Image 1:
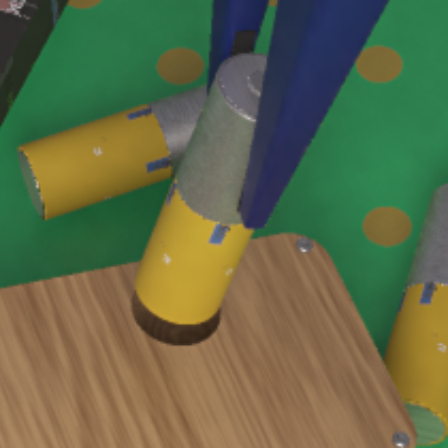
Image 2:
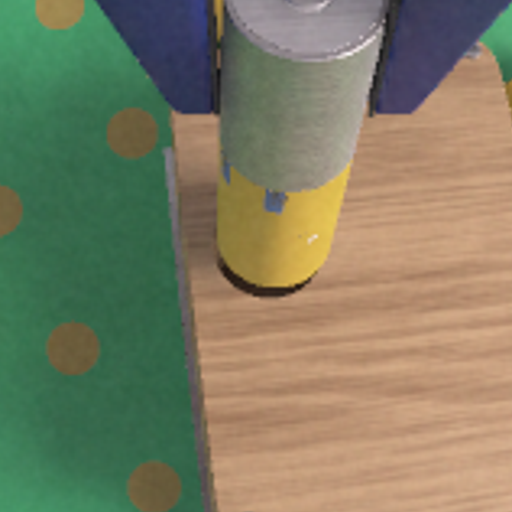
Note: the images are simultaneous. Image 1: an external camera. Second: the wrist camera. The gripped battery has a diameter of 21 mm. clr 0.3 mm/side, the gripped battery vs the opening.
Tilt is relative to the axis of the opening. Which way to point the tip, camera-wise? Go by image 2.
Away from the camera.

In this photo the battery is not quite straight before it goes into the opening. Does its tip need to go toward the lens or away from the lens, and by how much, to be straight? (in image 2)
Away from the lens, 6°

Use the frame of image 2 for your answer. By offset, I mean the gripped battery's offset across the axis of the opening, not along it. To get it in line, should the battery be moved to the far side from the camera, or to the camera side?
To the far side from the camera, 1 mm.

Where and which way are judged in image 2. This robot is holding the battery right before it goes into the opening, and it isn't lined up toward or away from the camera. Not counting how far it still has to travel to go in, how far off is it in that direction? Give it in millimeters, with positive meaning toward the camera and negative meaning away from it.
+1 mm

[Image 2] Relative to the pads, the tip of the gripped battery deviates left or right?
left
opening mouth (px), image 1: [176, 309]
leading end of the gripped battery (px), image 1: [177, 290]
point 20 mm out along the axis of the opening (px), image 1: [190, 256]
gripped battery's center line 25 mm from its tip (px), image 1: [206, 221]
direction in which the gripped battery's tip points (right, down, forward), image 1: [-0.30, 0.61, 0.74]
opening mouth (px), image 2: [268, 244]
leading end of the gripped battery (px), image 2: [274, 235]
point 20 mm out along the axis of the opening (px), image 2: [275, 206]
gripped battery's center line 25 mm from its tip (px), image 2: [283, 168]
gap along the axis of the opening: 8 mm
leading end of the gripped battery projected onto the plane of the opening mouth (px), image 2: [271, 249]
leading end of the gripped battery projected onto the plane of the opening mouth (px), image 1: [172, 311]

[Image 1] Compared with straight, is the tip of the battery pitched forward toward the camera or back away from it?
The tip is pitched forward toward the camera.

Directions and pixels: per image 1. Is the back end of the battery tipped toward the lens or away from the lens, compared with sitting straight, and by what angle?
Away from the lens, 3°
